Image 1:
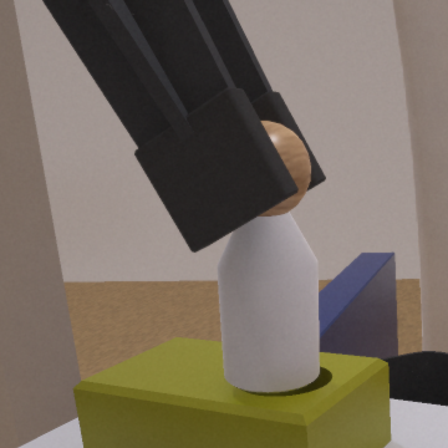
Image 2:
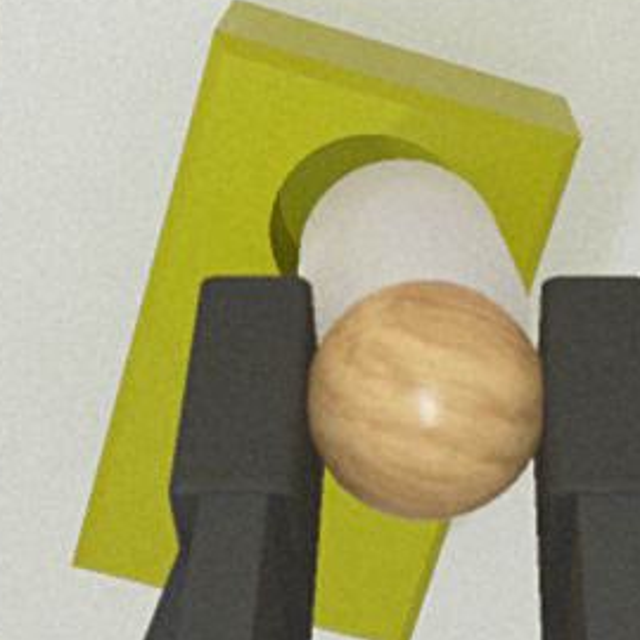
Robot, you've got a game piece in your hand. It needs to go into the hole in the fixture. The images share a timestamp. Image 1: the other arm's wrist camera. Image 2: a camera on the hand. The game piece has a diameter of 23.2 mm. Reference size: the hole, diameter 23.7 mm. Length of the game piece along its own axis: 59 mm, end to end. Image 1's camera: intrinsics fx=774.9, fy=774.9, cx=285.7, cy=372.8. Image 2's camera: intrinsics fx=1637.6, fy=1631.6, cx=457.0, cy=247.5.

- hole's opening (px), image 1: (284, 379)
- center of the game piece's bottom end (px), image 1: (271, 374)
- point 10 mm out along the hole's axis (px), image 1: (281, 340)
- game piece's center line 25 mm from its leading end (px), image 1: (267, 274)
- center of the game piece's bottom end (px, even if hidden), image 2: (401, 257)
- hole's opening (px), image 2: (371, 232)
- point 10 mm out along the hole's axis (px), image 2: (370, 260)
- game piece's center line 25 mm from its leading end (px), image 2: (412, 320)
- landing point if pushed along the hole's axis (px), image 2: (401, 250)
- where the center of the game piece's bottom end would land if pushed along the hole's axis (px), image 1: (272, 383)
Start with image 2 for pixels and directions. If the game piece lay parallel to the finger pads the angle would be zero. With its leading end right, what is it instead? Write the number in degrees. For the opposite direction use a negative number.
-4.5
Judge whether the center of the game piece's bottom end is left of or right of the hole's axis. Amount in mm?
3.5 mm right
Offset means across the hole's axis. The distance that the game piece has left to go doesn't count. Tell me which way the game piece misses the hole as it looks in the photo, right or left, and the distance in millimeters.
Right, 3.5 millimeters
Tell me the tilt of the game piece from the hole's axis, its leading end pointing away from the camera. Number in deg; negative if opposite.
3.7
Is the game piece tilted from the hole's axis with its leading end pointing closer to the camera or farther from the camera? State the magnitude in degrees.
3.7° farther
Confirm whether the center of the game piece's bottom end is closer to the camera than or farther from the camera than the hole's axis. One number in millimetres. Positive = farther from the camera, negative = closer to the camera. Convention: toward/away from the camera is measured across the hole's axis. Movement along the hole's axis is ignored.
2.0
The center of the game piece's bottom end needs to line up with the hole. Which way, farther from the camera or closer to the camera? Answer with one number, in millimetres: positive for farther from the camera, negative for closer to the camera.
-2.0
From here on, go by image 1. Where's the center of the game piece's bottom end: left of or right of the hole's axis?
left
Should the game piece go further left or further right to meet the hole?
right
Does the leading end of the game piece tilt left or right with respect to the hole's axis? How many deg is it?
2.6° left
